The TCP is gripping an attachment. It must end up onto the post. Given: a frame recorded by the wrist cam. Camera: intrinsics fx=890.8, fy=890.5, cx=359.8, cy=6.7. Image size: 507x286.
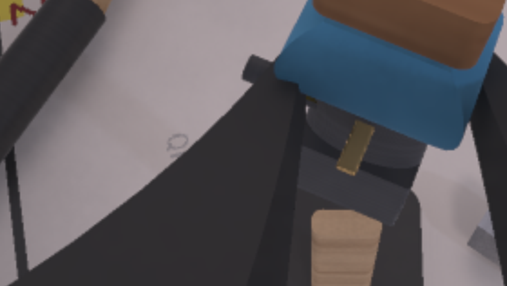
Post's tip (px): (346, 222)
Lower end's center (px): (351, 178)
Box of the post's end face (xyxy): [311, 209, 382, 235]
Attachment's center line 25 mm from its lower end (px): (371, 112)
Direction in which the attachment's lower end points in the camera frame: [-0.12, 0.53, 0.84]
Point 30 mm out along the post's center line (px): (353, 160)
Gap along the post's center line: 22.4 mm
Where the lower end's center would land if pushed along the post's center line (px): (346, 222)
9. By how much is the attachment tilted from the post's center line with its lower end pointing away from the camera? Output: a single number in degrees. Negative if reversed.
-1
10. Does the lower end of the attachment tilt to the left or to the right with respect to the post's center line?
Left
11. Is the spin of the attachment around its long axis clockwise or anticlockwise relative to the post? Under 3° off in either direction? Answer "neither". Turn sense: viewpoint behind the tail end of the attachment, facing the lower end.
Clockwise
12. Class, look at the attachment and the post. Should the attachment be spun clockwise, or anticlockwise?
anticlockwise
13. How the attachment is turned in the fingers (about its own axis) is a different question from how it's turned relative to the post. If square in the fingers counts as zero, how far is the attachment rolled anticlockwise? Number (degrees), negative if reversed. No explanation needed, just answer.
-21
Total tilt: 4°
